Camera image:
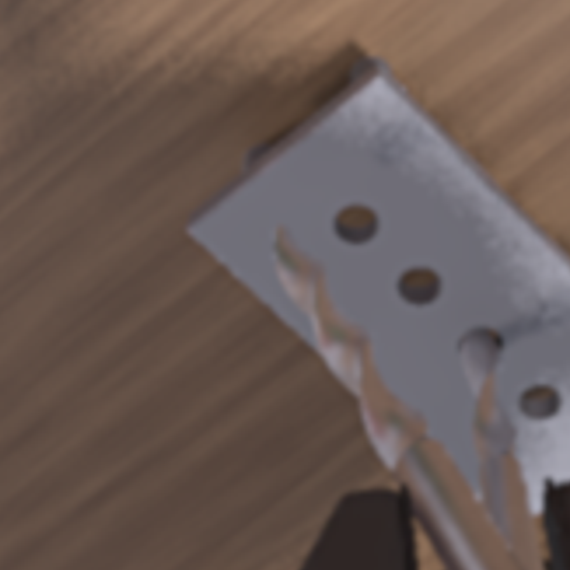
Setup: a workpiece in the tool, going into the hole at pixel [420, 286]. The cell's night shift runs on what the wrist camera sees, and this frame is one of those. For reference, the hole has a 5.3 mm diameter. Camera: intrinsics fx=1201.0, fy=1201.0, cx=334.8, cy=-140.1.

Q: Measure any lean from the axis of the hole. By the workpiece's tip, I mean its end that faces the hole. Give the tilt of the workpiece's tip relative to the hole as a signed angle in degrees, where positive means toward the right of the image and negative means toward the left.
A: -21°

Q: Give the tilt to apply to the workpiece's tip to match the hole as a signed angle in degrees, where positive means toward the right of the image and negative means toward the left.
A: +21°

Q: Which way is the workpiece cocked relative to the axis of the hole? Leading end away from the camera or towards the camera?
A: away

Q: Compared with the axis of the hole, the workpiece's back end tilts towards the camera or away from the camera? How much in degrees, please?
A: towards, 3 degrees

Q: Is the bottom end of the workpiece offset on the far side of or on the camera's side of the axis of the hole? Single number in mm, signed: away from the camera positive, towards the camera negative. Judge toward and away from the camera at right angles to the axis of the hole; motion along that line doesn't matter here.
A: -12

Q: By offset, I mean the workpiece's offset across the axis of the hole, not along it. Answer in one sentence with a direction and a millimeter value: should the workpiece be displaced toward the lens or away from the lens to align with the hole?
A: It should be displaced 12 mm away from the lens.

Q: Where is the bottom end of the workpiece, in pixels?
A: (285, 243)

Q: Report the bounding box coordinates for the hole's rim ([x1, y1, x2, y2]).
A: [397, 266, 442, 305]

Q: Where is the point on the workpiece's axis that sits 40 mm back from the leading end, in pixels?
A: (452, 517)

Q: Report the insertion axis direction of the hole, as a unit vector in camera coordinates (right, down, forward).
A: [0.01, -0.31, 0.95]

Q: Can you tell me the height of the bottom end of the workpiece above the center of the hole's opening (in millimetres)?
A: 9 mm

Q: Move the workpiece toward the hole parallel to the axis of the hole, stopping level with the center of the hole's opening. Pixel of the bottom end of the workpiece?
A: (289, 194)
